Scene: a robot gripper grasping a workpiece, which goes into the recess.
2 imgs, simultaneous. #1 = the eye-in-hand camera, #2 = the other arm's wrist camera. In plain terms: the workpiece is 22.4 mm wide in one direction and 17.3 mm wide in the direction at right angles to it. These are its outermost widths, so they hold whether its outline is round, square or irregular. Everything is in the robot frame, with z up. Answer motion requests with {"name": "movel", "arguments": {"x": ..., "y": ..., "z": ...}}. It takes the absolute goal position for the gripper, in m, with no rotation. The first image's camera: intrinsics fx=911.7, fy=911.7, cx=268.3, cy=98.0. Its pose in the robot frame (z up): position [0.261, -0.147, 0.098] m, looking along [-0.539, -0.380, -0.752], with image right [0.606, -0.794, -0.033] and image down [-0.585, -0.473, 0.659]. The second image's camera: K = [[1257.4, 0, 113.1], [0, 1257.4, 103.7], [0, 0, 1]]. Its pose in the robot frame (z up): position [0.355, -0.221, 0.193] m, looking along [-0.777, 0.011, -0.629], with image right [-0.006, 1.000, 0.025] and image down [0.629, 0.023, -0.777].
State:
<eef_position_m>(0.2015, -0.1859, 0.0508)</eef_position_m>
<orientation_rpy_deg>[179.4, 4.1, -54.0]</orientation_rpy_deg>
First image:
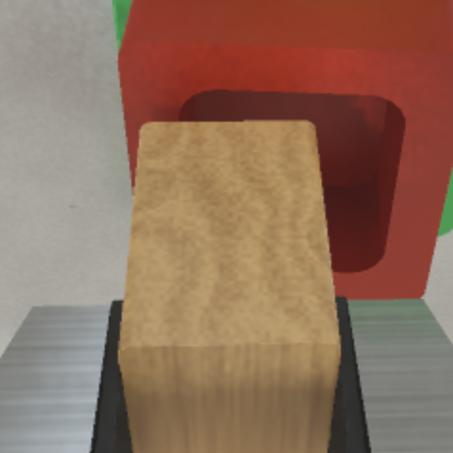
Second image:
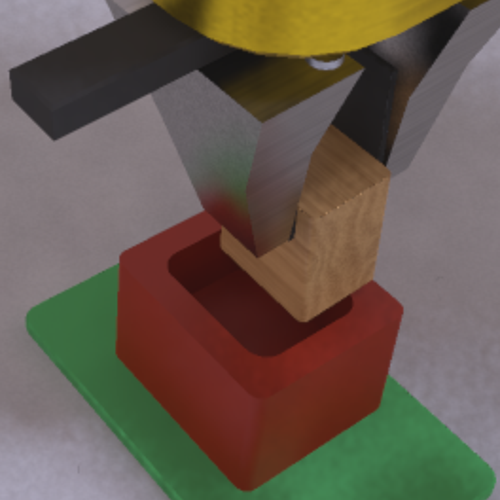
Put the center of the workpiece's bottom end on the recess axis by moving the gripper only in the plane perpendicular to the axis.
{"name": "movel", "arguments": {"x": 0.2035, "y": -0.1923, "z": 0.0508}}
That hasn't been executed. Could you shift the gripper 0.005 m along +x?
{"name": "movel", "arguments": {"x": 0.2065, "y": -0.1859, "z": 0.0508}}
